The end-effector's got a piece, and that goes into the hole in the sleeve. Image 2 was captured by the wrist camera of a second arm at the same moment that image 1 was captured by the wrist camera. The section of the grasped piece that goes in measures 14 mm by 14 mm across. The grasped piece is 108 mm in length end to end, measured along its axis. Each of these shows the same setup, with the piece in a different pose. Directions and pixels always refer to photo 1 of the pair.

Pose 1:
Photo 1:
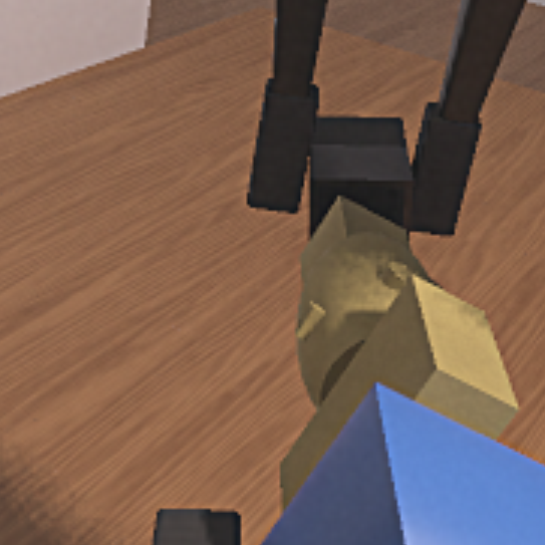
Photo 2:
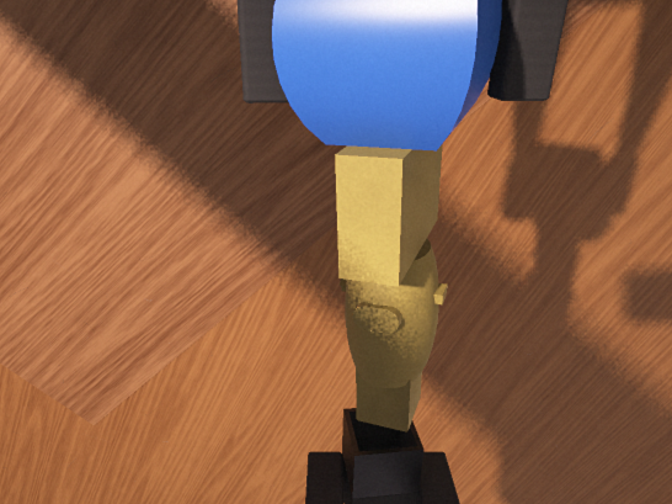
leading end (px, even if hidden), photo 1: (352, 241)

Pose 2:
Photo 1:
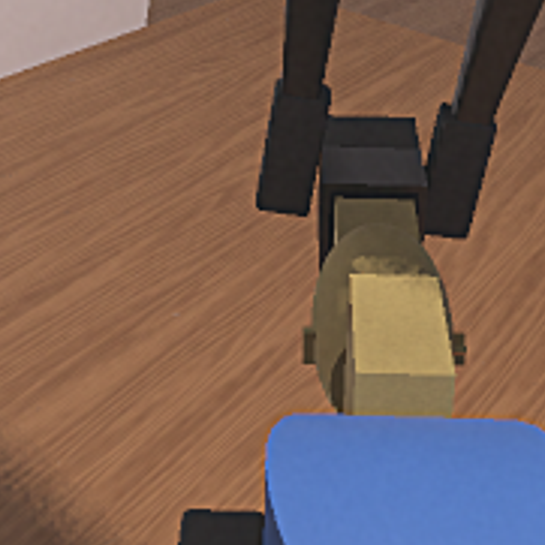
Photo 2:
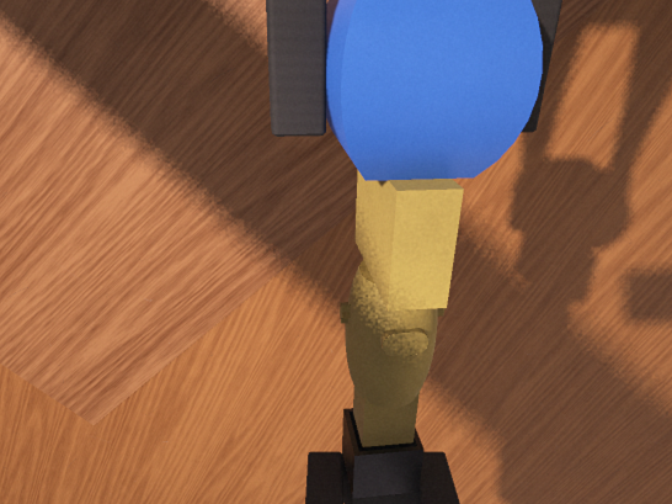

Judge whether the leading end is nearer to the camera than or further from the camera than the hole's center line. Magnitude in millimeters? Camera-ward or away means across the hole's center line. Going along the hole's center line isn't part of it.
0.0 mm
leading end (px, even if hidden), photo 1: (372, 231)

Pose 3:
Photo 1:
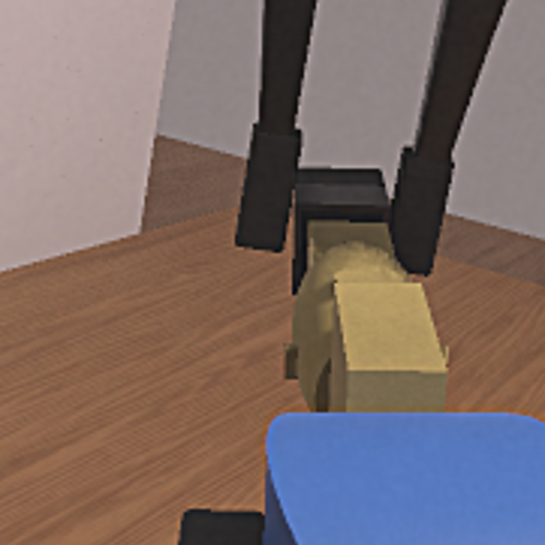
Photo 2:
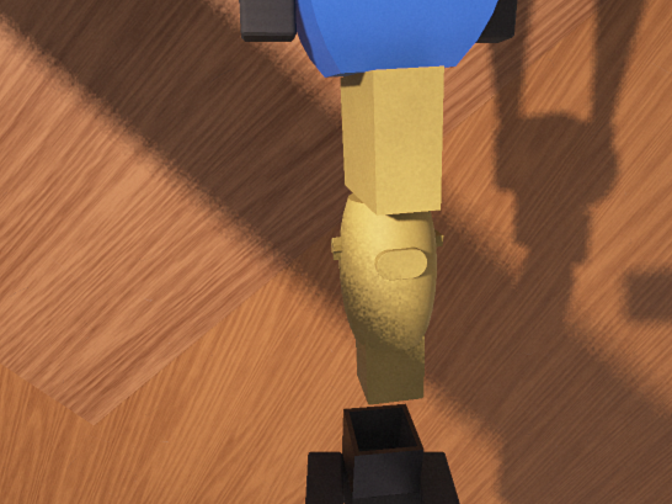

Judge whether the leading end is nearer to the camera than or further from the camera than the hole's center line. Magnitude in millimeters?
4.2 mm nearer
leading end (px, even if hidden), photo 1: (345, 255)

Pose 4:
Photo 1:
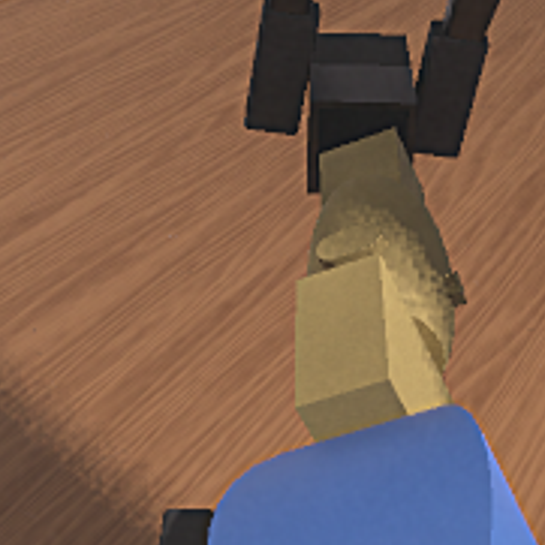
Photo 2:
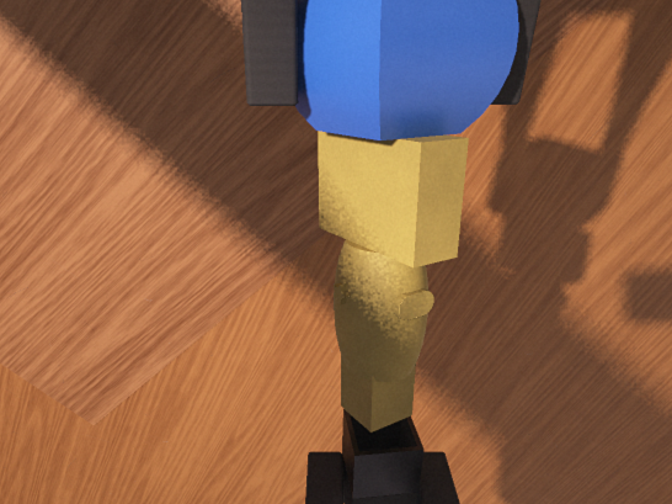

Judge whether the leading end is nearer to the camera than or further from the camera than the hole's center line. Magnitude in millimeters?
1.6 mm further
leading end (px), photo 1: (371, 169)

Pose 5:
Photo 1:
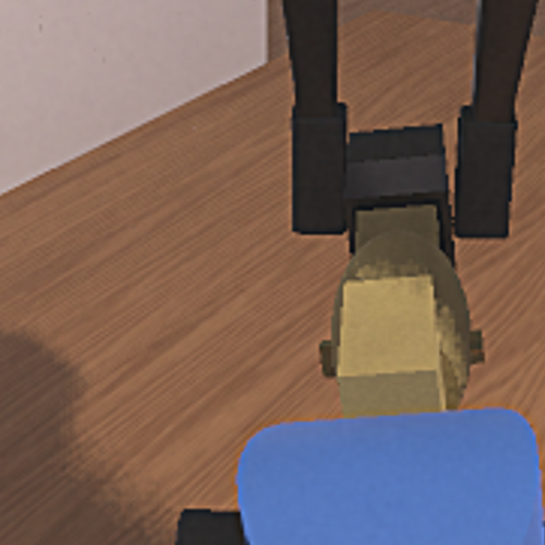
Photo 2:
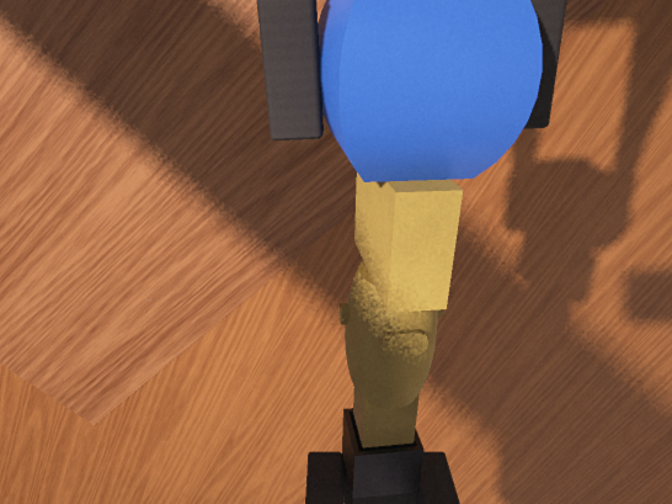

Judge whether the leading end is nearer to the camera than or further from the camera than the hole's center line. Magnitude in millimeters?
0.2 mm nearer
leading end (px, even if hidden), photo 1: (400, 241)
